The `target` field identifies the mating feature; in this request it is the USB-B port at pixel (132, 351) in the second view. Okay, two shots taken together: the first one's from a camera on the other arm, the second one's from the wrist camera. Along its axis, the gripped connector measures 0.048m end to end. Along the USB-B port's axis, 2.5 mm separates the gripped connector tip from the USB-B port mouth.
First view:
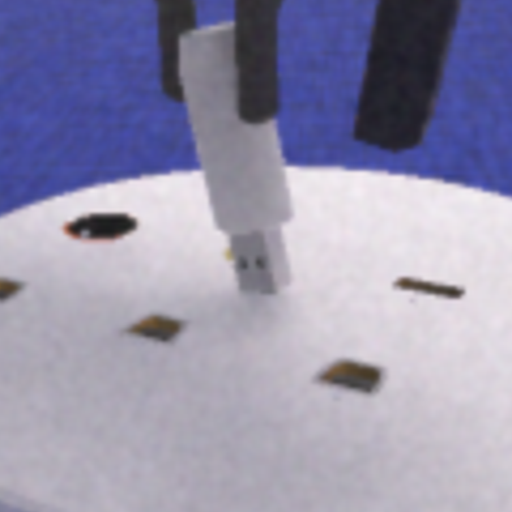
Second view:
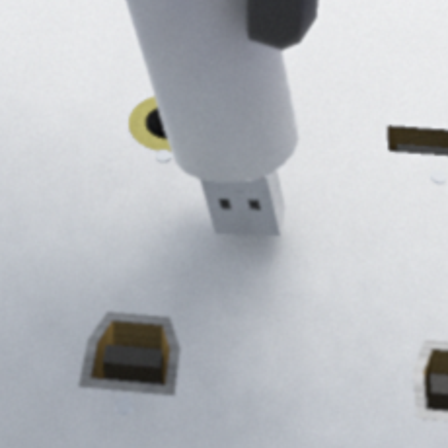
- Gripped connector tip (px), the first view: (269, 286)
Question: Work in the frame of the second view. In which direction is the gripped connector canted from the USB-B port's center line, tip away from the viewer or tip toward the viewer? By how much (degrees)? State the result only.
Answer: Toward, 1.6 degrees
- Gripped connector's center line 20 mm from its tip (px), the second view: (222, 92)
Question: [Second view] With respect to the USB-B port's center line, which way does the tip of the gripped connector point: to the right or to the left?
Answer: Right
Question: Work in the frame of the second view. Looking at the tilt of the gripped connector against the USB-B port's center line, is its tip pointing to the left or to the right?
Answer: Right
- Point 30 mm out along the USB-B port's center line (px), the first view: (148, 164)
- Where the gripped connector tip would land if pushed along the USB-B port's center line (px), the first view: (269, 298)
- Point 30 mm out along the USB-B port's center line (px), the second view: (122, 166)
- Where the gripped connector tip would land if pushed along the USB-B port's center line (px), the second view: (252, 225)
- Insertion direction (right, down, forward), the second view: [0.00, 0.77, 0.64]
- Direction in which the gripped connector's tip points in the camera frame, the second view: [0.21, 0.78, 0.60]
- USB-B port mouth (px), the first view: (157, 328)
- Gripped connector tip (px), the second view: (252, 212)
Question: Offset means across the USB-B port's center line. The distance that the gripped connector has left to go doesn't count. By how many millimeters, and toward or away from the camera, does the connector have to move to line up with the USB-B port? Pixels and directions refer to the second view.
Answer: 18.0 mm toward the camera.
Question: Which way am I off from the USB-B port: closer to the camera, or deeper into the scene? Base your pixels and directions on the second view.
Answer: Deeper into the scene.
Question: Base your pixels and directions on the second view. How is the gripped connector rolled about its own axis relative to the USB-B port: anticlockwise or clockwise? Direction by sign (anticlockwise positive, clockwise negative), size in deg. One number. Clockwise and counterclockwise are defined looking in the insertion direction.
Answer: -6.6
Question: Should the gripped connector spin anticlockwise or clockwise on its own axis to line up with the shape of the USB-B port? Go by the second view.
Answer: Anticlockwise
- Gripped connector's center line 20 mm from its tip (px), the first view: (245, 180)
